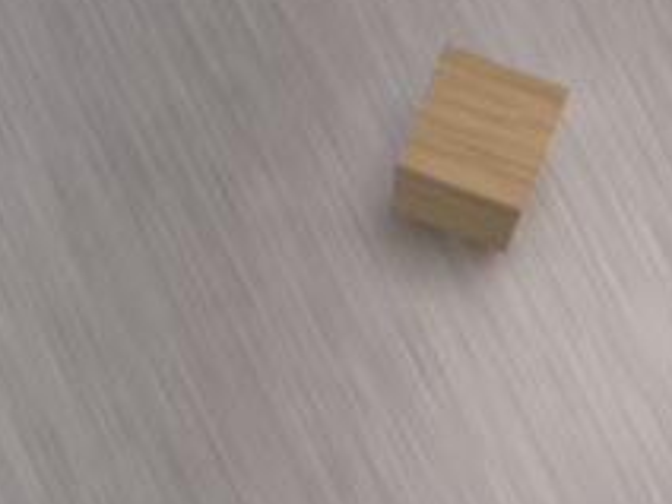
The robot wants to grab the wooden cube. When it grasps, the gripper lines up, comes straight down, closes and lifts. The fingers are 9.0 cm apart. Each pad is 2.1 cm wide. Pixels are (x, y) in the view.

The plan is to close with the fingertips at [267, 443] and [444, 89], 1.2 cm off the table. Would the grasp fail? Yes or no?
Yes
